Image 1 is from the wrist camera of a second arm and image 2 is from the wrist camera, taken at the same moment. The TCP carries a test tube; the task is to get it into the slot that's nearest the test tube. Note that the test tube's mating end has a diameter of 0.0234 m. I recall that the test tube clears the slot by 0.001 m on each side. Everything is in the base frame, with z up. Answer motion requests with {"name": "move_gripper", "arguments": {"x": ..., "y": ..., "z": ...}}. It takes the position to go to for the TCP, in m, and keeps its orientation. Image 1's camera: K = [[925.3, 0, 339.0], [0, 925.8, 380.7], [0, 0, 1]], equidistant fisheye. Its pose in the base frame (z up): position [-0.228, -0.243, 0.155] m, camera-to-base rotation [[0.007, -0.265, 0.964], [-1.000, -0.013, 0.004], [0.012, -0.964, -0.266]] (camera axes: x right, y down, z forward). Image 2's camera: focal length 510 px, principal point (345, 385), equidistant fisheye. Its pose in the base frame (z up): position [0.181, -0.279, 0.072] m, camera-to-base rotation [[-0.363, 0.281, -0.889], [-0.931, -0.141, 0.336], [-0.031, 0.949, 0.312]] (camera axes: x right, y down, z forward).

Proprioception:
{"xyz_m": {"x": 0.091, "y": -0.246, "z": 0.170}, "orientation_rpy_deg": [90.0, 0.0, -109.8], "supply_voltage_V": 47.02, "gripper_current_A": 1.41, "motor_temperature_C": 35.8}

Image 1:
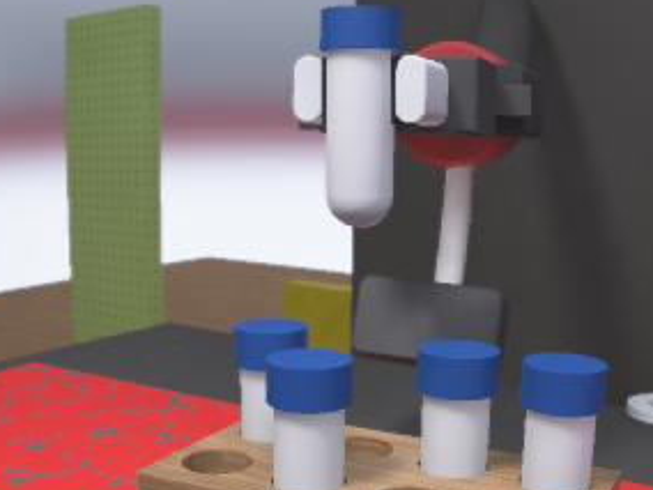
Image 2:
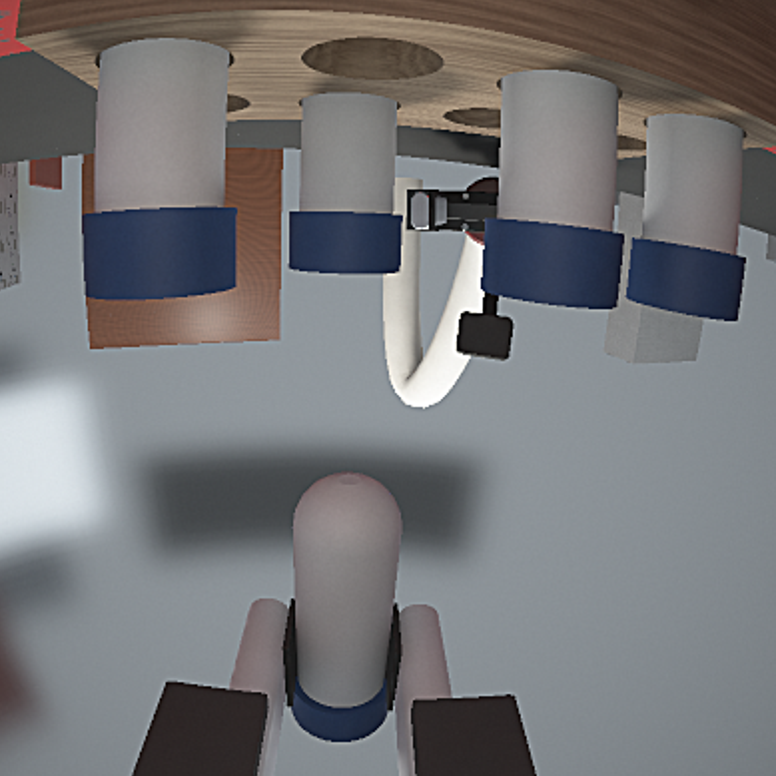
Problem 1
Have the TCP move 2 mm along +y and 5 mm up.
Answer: {"name": "move_gripper", "arguments": {"x": 0.091, "y": -0.244, "z": 0.175}}
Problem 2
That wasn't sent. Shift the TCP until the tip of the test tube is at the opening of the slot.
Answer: {"name": "move_gripper", "arguments": {"x": 0.090, "y": -0.247, "z": 0.089}}
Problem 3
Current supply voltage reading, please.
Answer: 47.02 V
